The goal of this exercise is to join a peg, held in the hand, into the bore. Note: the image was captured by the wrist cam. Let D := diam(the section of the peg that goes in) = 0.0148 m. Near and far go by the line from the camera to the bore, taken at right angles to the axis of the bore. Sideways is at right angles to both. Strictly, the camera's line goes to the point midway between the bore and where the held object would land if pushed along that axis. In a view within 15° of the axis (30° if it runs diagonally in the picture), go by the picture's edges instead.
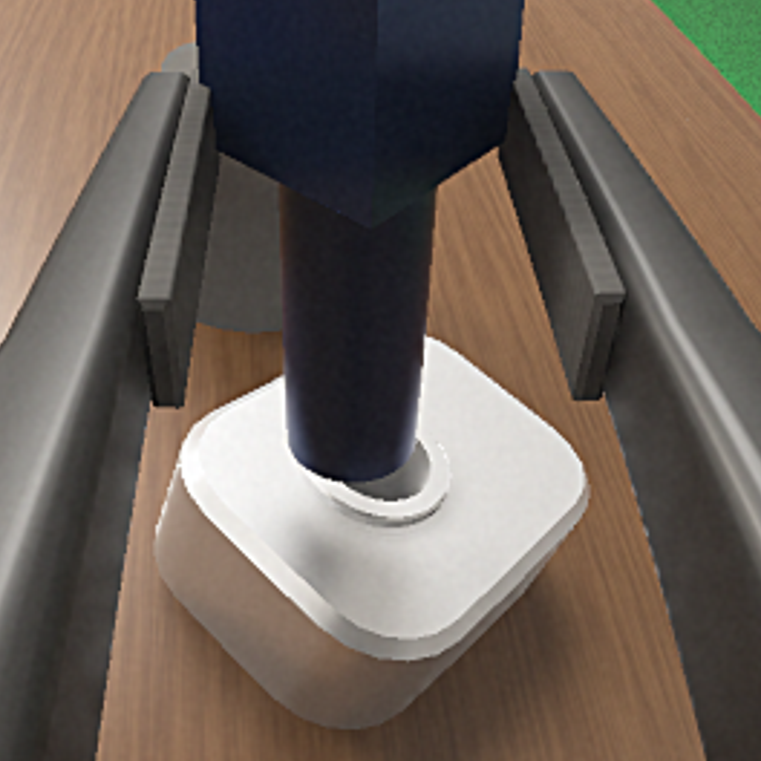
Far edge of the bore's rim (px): (393, 420)
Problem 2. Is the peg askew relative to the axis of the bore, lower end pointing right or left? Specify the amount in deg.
16° right
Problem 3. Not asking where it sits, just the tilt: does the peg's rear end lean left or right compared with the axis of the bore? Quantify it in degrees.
16° left
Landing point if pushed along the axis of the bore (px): (329, 490)
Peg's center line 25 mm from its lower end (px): (355, 274)
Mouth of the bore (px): (376, 455)
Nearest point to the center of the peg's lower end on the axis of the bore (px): (399, 410)
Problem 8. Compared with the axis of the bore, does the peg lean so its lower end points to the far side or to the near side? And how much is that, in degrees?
7° to the far side
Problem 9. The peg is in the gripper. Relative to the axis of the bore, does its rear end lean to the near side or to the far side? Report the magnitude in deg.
7° to the near side
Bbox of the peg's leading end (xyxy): [304, 412, 397, 480]
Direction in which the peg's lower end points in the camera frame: [0.00, 0.86, 0.51]
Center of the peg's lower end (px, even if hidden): (351, 445)
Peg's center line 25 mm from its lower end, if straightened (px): (428, 281)
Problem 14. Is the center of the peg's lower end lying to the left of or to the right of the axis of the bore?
Left
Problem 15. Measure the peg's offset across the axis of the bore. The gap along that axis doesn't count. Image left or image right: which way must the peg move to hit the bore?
Image right
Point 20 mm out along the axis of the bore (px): (432, 343)
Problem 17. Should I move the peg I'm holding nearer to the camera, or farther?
I should move it farther.
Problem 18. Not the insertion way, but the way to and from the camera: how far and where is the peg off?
9.3 mm too close to the camera
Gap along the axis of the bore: 8.5 mm
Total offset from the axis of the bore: 9.8 mm
